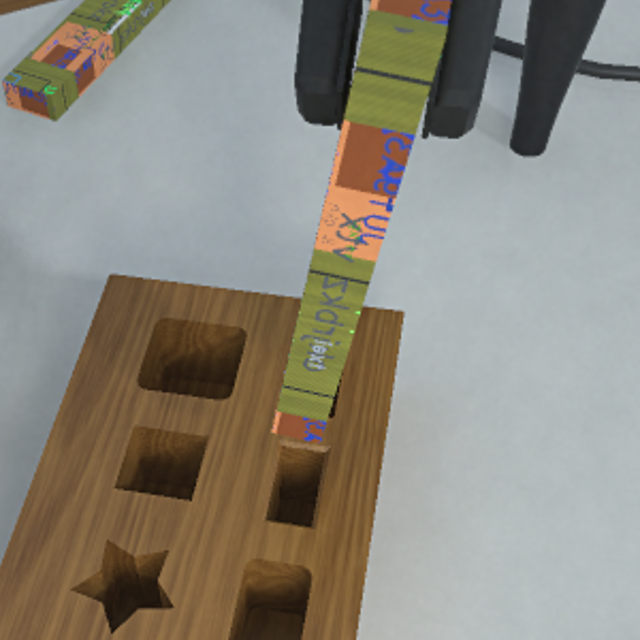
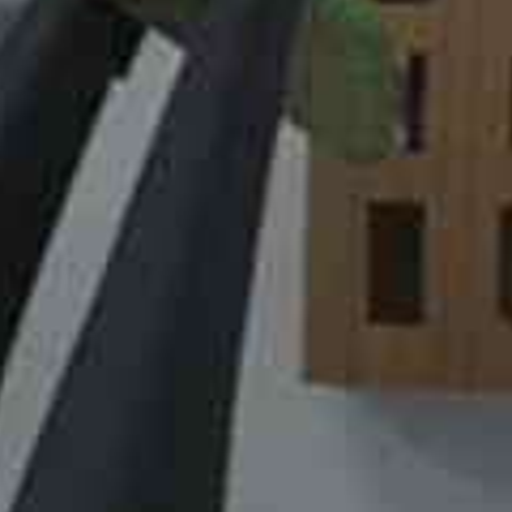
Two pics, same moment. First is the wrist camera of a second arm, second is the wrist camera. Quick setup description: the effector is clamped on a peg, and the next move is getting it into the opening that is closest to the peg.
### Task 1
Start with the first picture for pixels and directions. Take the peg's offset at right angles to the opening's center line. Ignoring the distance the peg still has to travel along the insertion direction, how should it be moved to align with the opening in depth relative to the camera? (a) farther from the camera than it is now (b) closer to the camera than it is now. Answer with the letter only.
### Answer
b

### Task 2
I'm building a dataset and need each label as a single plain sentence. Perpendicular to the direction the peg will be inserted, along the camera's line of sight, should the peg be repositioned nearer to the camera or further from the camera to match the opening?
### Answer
It should be repositioned nearer to the camera.

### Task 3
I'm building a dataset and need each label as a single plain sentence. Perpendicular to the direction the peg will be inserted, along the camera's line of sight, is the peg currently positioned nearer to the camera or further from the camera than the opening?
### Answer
It is positioned further from the camera.

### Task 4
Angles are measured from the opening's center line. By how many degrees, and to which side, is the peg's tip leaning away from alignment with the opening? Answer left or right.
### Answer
7 degrees, left

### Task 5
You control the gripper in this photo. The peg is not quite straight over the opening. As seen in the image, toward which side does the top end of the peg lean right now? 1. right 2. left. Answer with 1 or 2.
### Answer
1
